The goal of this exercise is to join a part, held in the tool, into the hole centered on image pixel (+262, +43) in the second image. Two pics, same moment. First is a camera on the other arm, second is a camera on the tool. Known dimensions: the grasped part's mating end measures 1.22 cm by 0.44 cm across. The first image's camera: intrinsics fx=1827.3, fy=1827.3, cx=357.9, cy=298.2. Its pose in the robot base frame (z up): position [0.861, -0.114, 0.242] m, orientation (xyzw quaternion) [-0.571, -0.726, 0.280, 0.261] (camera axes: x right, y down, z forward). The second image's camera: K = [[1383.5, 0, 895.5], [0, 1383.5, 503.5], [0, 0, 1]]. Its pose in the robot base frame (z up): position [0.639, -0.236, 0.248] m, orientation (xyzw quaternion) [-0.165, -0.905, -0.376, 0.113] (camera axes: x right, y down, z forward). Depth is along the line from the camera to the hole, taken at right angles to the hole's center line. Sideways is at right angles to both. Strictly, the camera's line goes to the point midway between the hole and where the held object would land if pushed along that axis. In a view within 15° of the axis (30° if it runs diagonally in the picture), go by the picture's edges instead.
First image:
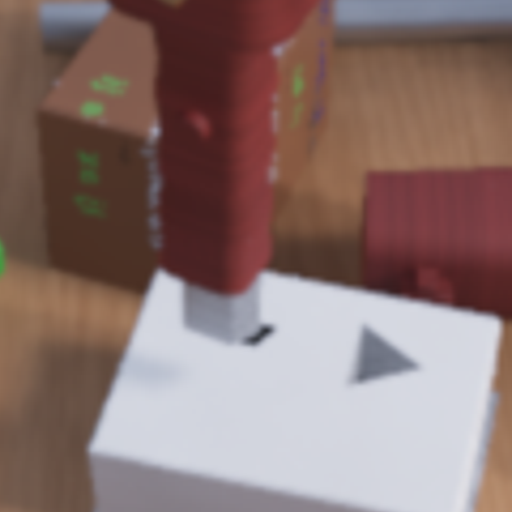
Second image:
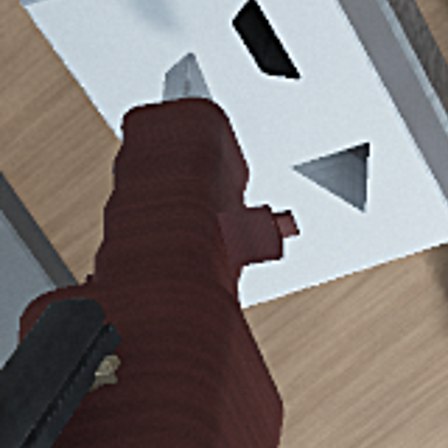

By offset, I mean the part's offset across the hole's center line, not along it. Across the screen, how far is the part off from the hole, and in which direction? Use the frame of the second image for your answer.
6.4 mm to the left
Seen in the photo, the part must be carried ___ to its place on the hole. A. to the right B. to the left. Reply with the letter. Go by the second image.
A
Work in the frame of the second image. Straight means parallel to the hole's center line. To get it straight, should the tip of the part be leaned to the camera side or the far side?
Lean it 2° to the camera side.
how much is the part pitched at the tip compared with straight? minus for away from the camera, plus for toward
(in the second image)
-2°
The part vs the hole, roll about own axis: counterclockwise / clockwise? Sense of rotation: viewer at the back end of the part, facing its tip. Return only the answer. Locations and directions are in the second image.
clockwise
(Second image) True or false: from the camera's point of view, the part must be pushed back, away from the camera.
False
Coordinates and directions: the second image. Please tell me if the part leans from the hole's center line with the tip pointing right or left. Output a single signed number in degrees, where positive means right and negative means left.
-3
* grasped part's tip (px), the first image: (214, 327)
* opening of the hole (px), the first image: (234, 330)
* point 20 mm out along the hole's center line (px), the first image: (231, 242)
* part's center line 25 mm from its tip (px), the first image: (215, 201)
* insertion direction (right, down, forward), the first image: [-0.04, 0.62, 0.78]
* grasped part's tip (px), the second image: (194, 96)
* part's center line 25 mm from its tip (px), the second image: (181, 194)
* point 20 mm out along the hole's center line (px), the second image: (247, 114)
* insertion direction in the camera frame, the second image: [-0.22, -0.68, 0.70]
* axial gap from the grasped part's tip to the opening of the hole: 10.8 mm
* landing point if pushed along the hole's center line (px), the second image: (204, 58)
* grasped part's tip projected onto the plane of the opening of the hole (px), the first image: (216, 372)
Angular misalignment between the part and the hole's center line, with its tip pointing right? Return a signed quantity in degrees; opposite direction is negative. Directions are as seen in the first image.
-2
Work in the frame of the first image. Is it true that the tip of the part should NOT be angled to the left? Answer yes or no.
yes
